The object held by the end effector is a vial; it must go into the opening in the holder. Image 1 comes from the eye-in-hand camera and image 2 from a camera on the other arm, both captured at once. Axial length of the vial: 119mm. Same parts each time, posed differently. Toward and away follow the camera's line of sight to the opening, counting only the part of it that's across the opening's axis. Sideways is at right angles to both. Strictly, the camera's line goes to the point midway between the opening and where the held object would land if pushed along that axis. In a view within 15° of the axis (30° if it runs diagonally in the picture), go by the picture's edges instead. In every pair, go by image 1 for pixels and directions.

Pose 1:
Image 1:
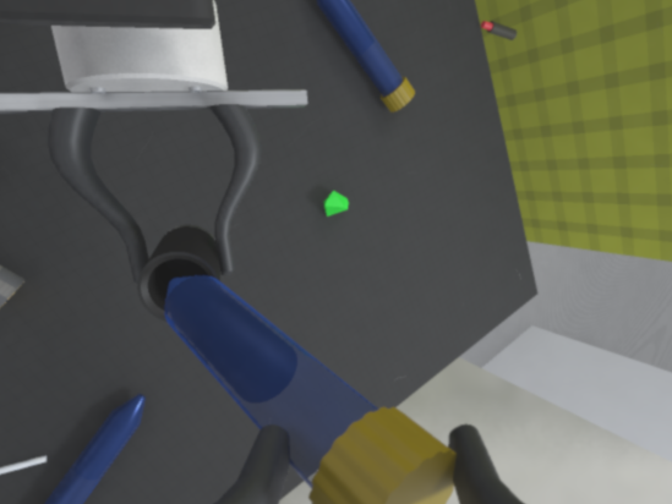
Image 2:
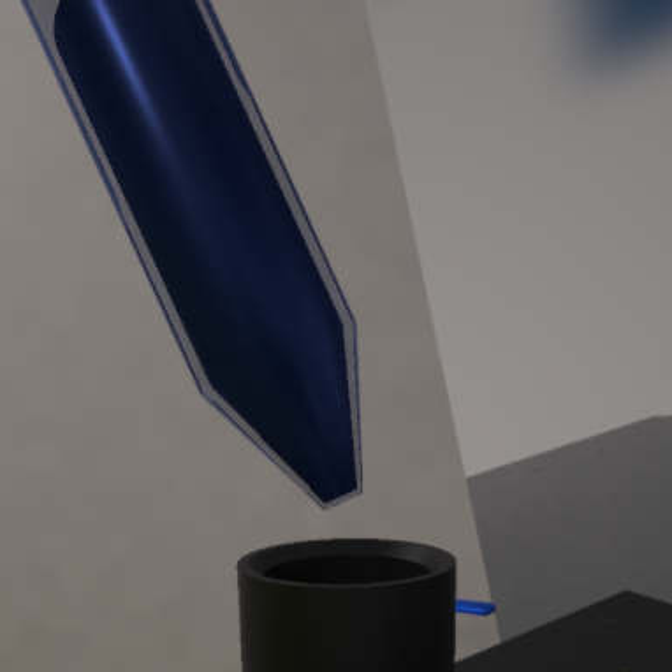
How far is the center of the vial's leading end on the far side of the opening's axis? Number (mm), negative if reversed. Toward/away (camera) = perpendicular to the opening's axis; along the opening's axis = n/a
-4.0
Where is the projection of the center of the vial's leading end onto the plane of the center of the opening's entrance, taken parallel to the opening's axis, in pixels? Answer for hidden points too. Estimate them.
(178, 278)
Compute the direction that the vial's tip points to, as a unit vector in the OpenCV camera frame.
[-0.67, -0.37, 0.64]

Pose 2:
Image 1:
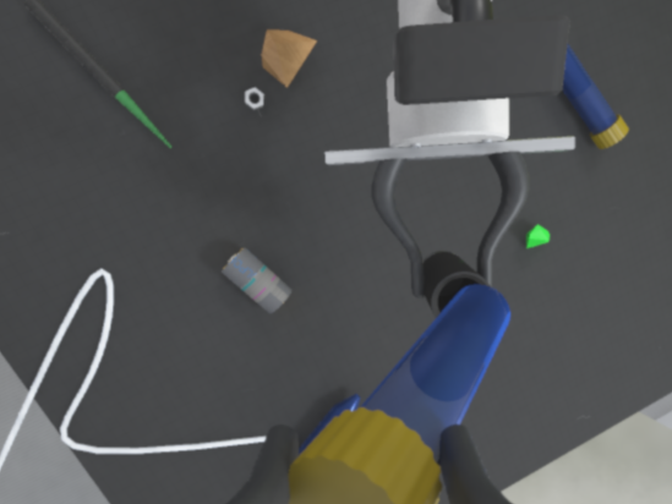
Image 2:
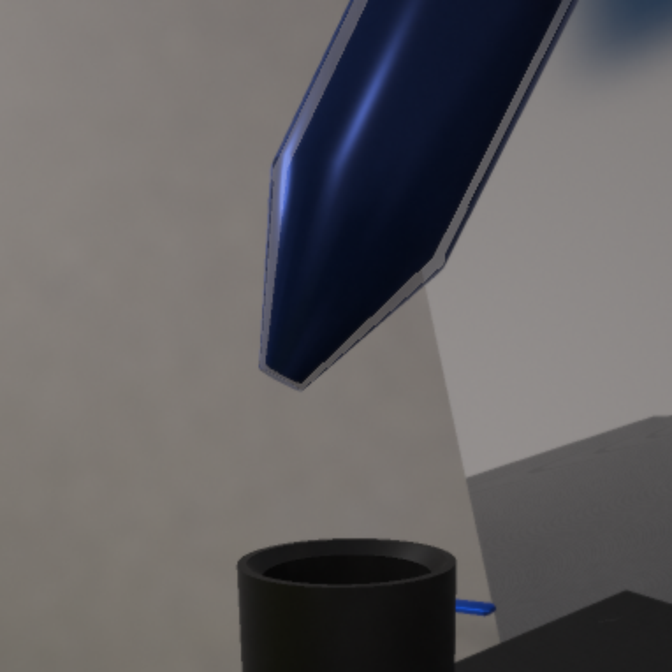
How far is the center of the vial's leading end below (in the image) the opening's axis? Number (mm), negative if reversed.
-10.3
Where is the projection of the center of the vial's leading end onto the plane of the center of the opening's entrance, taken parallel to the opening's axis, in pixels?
(478, 281)
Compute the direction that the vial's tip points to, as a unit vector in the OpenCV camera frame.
[0.45, -0.34, 0.82]

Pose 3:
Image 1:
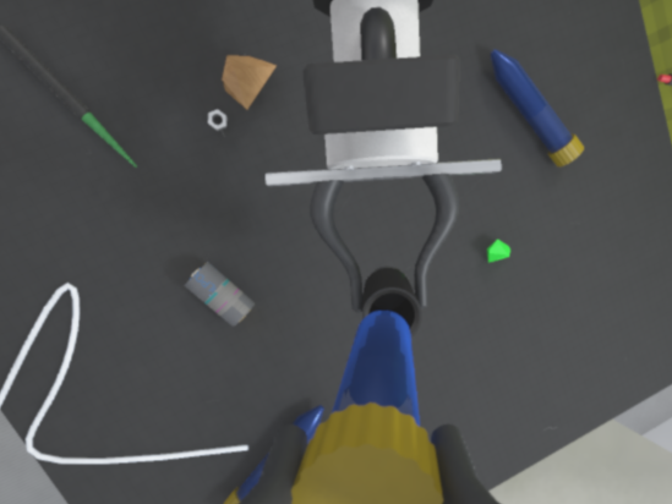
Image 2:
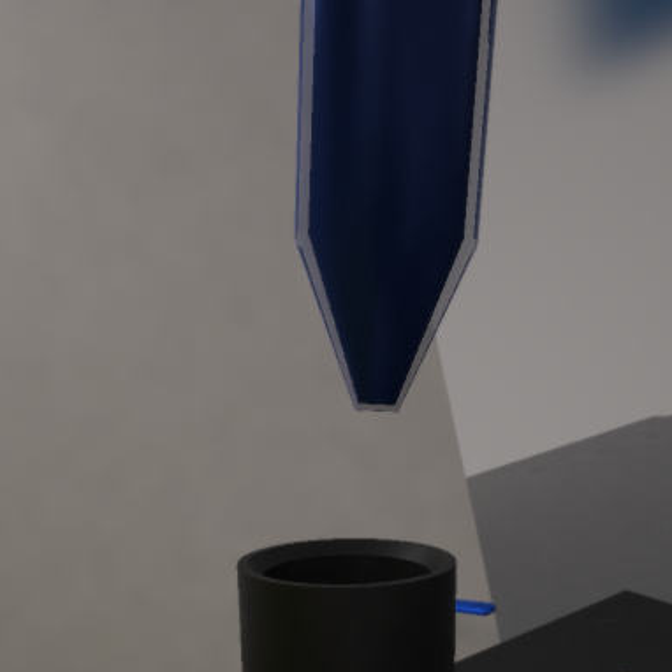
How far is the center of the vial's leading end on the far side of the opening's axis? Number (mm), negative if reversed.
-3.5
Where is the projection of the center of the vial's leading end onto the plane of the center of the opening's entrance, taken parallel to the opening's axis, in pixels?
(383, 311)
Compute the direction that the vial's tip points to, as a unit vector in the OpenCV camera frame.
[0.06, -0.21, 0.98]

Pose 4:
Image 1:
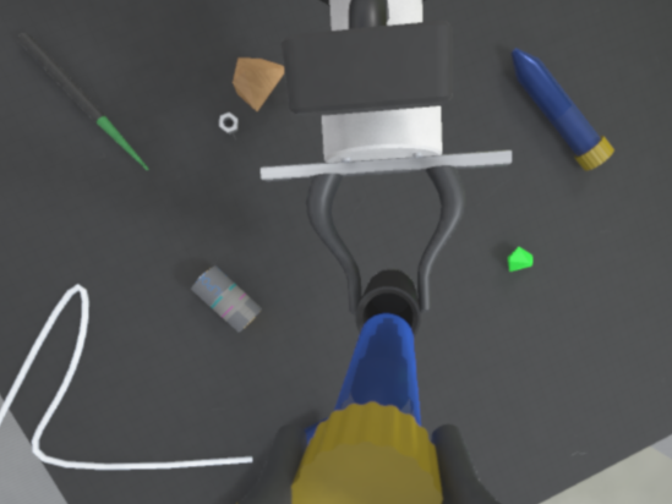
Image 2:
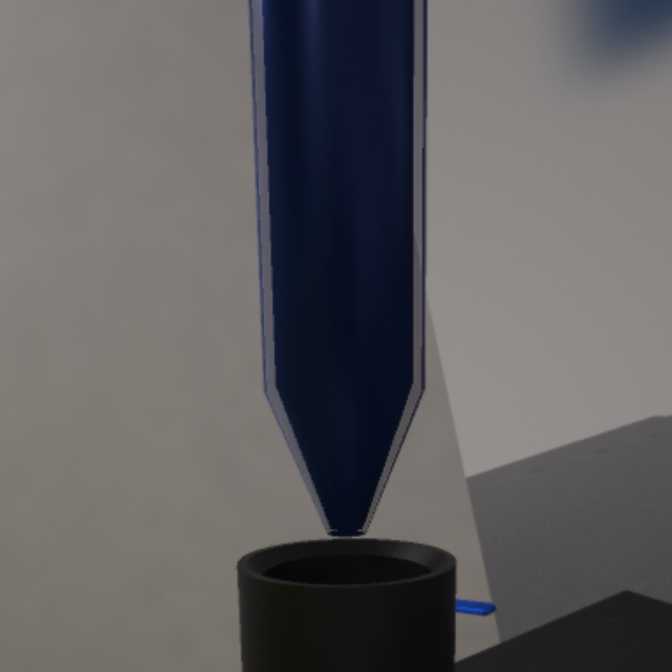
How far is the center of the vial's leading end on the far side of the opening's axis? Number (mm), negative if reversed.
3.0
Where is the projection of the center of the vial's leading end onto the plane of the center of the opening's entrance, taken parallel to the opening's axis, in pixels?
(388, 325)
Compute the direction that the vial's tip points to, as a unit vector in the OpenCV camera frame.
[0.07, -0.19, 0.98]

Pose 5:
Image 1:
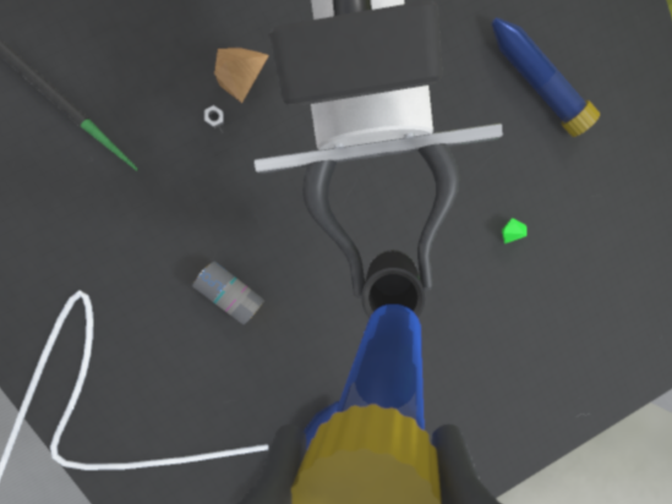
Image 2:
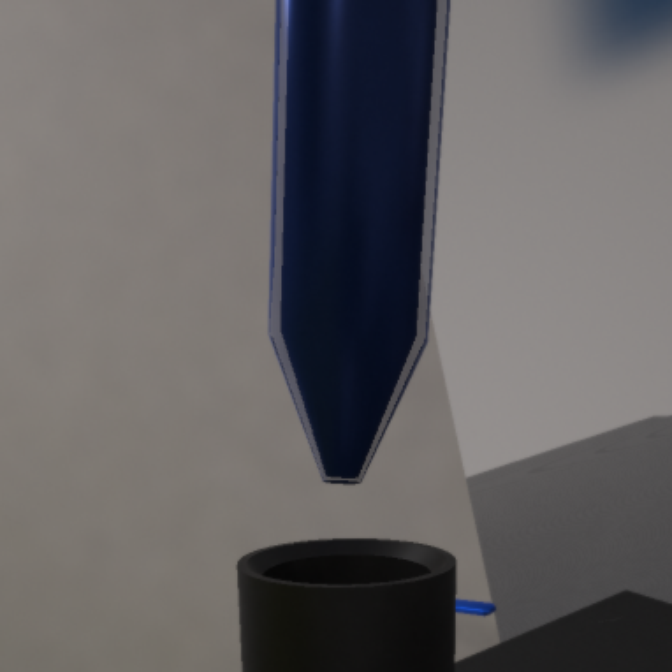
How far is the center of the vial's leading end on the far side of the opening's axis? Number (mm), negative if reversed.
5.2
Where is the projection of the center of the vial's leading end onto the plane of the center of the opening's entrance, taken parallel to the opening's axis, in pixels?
(395, 310)
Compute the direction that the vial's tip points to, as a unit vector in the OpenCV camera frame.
[0.10, -0.24, 0.96]

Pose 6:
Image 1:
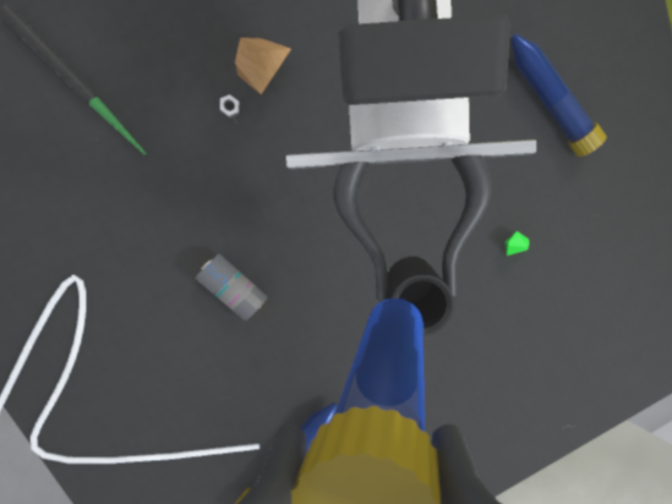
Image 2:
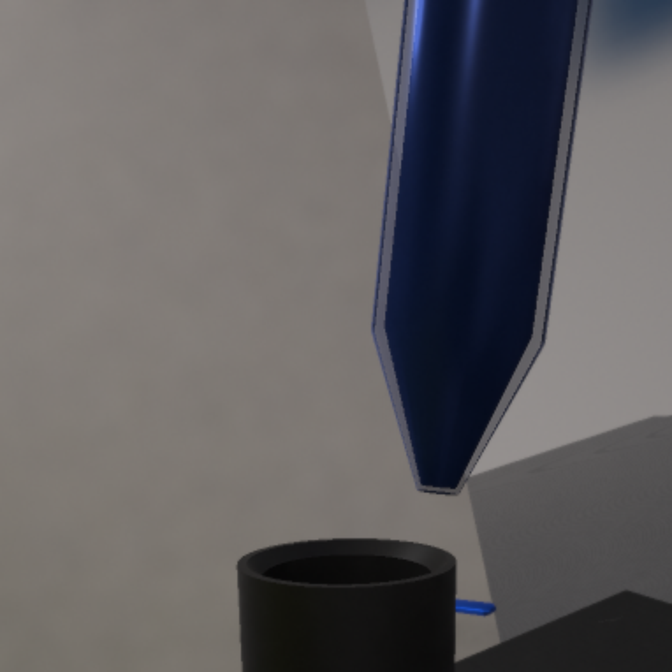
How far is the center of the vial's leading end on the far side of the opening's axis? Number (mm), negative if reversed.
-5.1
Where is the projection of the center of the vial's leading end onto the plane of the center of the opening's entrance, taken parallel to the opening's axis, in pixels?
(396, 304)
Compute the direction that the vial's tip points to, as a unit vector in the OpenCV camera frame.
[0.11, -0.27, 0.96]
